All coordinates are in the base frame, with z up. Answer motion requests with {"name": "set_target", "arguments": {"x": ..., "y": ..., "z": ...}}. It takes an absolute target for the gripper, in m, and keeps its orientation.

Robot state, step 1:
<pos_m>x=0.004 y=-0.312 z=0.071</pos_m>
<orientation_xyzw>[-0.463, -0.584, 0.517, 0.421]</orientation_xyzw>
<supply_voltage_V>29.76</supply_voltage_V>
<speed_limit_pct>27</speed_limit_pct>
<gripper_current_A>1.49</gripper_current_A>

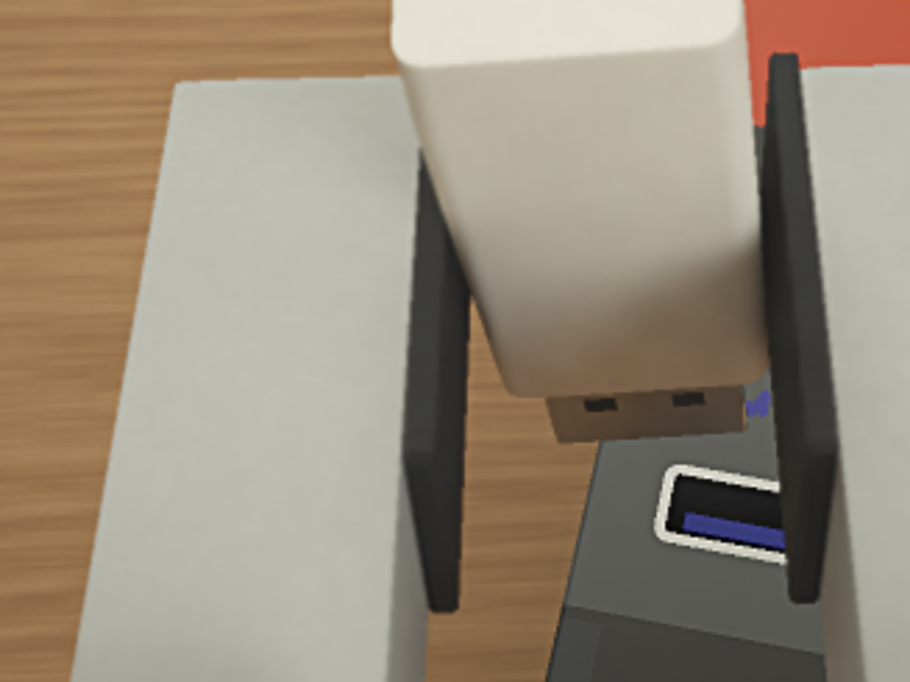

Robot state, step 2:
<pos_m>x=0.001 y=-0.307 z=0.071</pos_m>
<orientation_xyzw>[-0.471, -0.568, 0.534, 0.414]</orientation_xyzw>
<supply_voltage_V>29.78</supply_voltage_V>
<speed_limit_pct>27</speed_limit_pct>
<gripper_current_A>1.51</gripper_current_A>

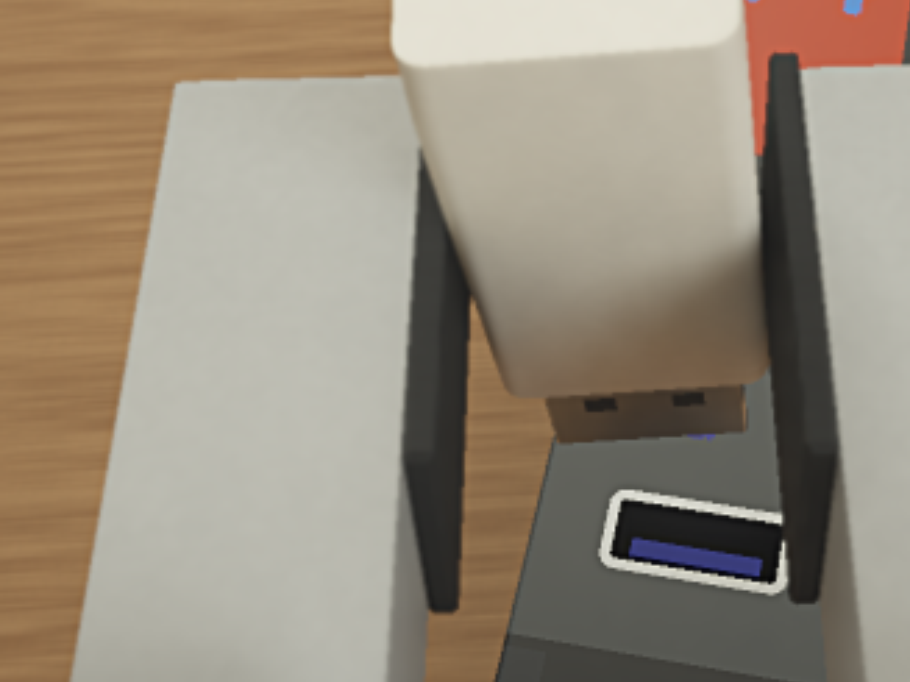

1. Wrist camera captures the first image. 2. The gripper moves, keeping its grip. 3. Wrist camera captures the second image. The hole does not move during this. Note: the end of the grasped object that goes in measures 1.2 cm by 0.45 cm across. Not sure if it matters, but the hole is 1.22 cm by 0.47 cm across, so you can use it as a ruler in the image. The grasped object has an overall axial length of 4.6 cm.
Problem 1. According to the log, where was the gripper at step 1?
x=0.004 y=-0.312 z=0.071
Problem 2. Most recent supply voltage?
29.78 V
